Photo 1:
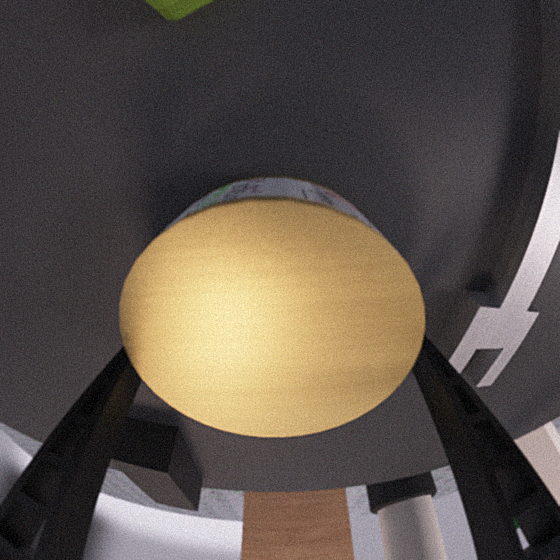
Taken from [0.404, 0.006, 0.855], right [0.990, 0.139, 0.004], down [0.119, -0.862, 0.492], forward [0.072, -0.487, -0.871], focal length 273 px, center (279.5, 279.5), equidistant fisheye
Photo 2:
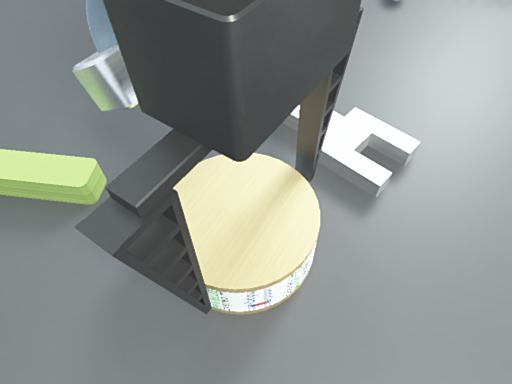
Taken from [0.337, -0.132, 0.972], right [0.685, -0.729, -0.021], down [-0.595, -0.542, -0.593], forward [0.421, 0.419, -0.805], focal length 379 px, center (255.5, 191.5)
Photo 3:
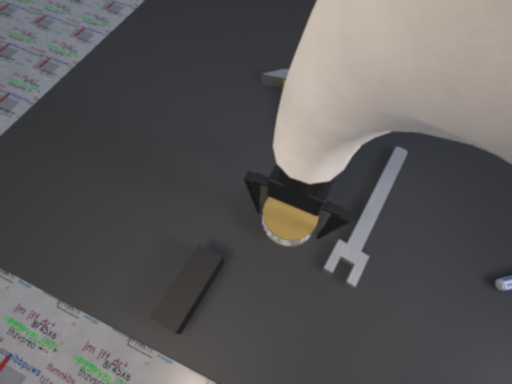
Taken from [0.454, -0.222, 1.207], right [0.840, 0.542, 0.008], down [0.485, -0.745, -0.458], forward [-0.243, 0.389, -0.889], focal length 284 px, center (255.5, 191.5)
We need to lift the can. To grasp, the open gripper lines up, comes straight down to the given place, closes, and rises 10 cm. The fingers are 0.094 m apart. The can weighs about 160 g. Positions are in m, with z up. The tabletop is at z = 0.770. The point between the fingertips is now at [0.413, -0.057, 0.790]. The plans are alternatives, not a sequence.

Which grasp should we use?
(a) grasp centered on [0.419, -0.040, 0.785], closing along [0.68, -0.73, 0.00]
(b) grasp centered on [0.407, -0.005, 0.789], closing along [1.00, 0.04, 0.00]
(a)
